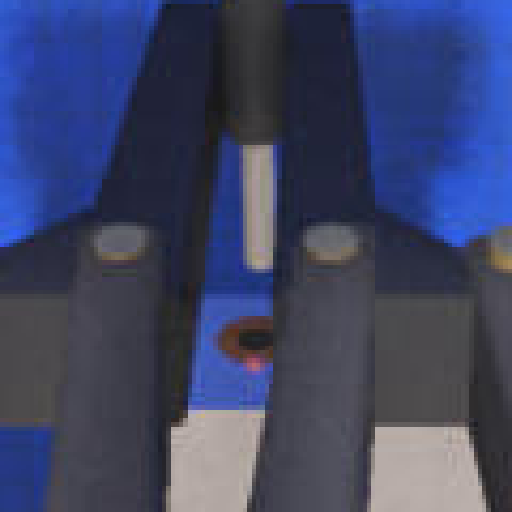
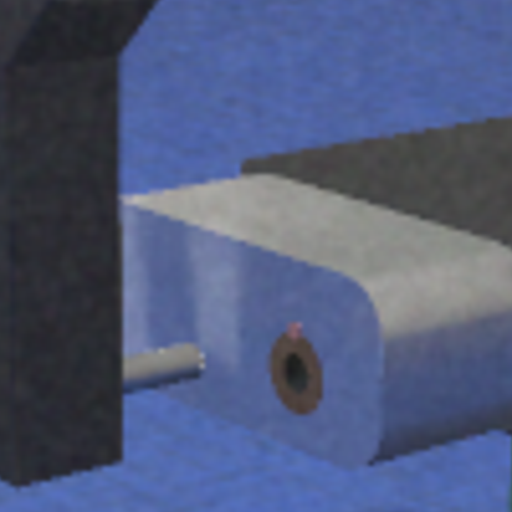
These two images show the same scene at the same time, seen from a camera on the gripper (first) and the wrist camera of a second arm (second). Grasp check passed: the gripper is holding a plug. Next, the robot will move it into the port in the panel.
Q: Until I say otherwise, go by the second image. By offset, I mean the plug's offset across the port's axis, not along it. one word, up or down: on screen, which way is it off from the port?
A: up
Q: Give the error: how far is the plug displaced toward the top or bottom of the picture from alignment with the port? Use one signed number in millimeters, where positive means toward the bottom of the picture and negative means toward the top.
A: -4 mm
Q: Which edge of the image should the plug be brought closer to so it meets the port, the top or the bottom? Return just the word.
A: bottom
